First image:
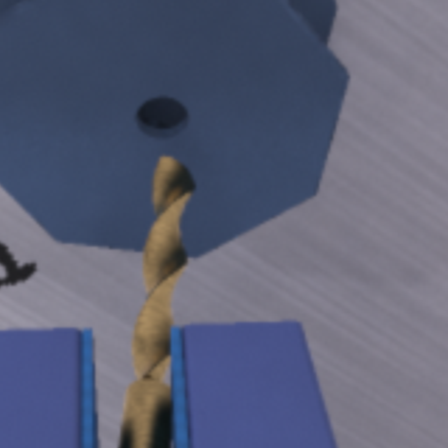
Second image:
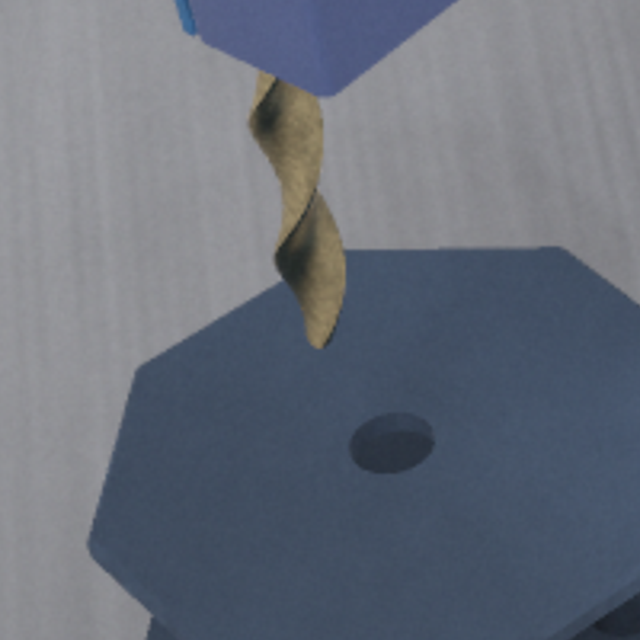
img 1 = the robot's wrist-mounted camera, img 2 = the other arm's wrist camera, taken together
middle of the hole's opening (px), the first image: [162, 118]
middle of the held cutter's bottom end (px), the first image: [176, 169]
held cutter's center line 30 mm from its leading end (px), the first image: [148, 409]
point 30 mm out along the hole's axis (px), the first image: [166, 332]
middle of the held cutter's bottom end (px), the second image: [320, 323]
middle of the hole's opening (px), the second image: [392, 443]
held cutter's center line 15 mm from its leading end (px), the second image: [286, 129]
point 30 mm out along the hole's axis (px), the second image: [295, 44]
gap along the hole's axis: 10.7 mm
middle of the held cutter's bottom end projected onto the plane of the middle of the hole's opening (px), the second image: [353, 455]
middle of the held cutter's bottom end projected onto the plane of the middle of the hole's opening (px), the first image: [174, 100]
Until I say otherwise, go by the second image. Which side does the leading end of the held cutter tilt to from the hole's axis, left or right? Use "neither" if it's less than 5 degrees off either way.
neither
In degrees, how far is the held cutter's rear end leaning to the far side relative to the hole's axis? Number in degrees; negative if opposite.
-4
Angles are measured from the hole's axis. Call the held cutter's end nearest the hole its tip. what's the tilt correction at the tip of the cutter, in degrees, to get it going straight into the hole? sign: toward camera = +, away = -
+4°
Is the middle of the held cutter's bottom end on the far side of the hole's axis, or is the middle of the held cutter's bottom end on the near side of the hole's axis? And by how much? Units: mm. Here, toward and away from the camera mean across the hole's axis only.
near side, 0.3 mm
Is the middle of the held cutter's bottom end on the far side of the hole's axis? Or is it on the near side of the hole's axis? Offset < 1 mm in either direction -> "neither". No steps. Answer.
neither
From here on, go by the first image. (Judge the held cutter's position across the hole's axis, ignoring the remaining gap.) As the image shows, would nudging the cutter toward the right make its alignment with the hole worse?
Yes
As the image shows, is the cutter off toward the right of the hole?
Yes
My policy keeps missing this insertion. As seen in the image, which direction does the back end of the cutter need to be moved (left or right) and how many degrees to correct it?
Right, 5 degrees
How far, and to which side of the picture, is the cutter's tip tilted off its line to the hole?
5° to the right
